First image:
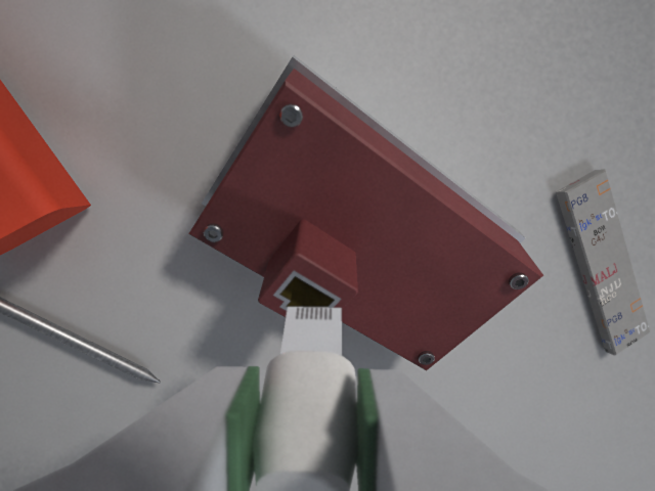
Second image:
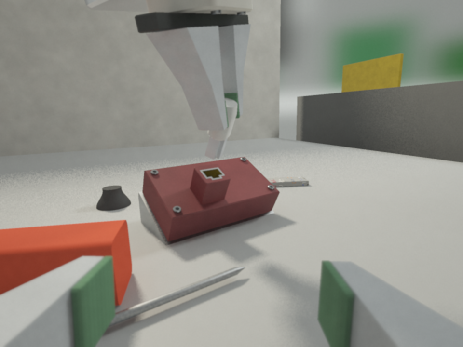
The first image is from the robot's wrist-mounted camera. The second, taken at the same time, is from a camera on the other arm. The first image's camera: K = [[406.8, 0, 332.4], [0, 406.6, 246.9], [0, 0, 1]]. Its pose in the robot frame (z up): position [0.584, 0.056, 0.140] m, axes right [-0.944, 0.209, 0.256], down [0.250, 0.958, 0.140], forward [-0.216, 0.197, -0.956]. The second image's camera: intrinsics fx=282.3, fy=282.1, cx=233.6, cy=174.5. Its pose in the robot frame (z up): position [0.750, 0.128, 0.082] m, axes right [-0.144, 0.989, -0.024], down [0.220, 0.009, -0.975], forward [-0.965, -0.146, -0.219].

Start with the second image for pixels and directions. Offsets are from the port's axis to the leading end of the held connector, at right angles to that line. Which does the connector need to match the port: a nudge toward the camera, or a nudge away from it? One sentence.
It needs a nudge toward the camera.
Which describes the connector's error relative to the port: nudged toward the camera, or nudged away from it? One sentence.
It's nudged away from the camera.
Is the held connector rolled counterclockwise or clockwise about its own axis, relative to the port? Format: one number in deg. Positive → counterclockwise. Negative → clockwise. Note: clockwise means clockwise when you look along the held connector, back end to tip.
35.2
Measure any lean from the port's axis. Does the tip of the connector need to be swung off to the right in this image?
Yes.
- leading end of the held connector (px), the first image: (314, 317)
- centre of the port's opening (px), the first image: (307, 297)
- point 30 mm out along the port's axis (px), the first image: (295, 396)
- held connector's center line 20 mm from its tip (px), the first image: (309, 394)
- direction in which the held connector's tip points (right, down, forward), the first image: [0.01, -0.54, 0.84]
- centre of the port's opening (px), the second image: (212, 172)
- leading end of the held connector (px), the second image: (212, 154)
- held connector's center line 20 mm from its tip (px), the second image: (220, 127)
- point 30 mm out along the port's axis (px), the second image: (222, 133)
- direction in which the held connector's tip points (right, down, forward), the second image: [-0.28, 0.78, 0.56]
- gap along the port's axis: 12.0 mm
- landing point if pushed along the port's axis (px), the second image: (209, 169)
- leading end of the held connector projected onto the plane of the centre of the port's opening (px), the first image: (317, 285)
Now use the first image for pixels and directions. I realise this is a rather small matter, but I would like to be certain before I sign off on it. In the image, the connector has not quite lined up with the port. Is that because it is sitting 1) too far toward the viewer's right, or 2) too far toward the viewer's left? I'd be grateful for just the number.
1
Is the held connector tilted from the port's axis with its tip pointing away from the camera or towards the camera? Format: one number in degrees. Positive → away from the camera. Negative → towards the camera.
-1.9
